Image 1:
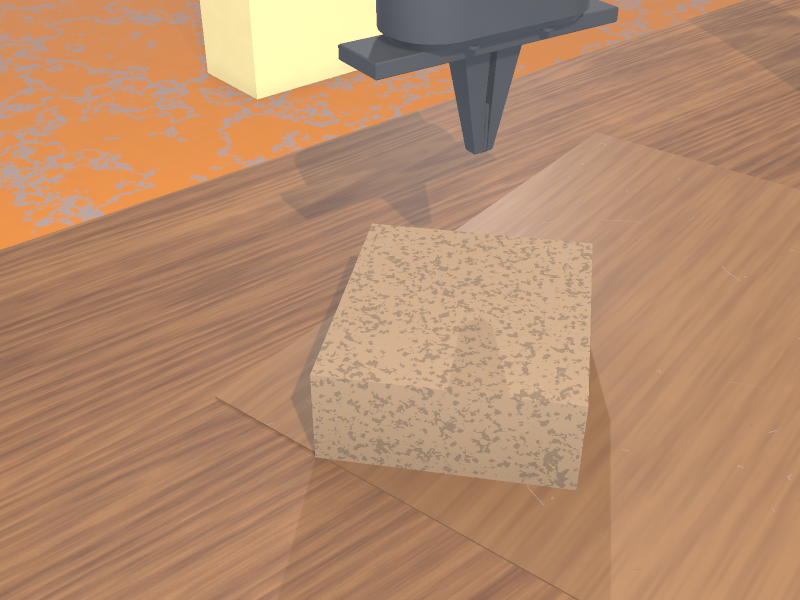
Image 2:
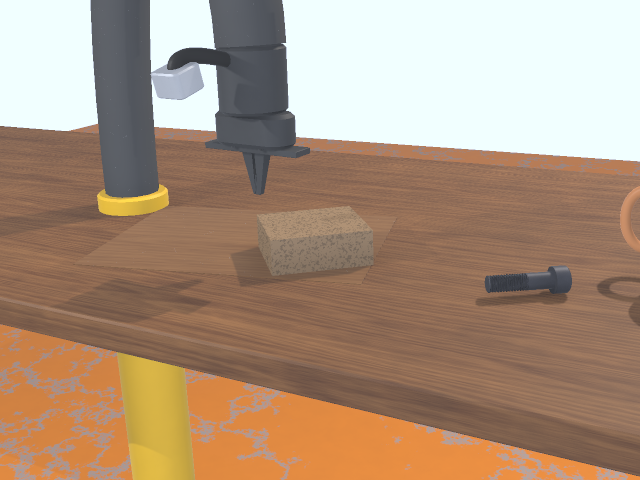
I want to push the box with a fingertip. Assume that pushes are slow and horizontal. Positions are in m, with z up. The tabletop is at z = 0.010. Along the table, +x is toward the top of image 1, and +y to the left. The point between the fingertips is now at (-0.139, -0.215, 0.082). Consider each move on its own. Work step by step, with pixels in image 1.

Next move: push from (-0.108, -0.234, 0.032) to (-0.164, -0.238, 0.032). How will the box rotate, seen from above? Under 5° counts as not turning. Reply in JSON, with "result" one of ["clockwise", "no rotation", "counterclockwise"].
Center of mass: (463, 342)
Path: (512, 223) to (534, 291)
Looking along the push, its line passes 0.032 m left of the center of mass.
Pushing on the left turns it clockwise.
Answer: {"result": "clockwise"}

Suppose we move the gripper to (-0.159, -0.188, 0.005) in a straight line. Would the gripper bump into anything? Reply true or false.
Path of the gripper's tip: (478, 150) to (408, 338)
Height above the table: 0.072 m to -0.005 m
After 0.039 m, a finger hits the box at (451, 242).
Answer: true

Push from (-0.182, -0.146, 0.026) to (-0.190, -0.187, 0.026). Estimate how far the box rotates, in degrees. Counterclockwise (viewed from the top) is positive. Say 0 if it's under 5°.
Center of mass: (463, 342)
Path: (302, 331) to (408, 342)
The line of the push goes through the center of mass.
That leaves almost no lever to turn it.
Answer: 0

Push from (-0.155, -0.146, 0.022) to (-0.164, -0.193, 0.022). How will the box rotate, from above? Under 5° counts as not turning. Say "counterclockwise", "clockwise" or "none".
Center of mass: (463, 342)
Path: (307, 299) to (422, 311)
Looking along the push, its line passes 0.027 m left of the center of mass.
Pushing on the left turns it clockwise.
Answer: clockwise

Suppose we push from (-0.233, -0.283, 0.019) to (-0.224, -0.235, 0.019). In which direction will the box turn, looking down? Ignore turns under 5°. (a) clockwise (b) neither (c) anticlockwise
Center of mass: (463, 342)
Path: (684, 431) to (543, 415)
Looking along the push, its line passes 0.026 m left of the center of mass.
Pushing on the left turns it clockwise.
Answer: a

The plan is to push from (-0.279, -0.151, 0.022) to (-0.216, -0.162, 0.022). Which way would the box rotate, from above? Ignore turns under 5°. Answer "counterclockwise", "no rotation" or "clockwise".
Center of mass: (463, 342)
Path: (291, 523) to (338, 393)
Looking along the push, its line passes 0.042 m left of the center of mass.
Pushing on the left turns it clockwise.
Answer: clockwise
